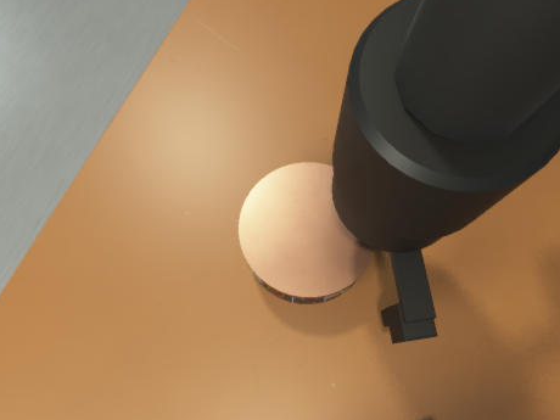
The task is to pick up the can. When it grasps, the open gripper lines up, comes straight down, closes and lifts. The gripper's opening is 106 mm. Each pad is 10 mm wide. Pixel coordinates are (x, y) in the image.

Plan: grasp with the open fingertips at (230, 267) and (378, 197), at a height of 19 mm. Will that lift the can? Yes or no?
Yes
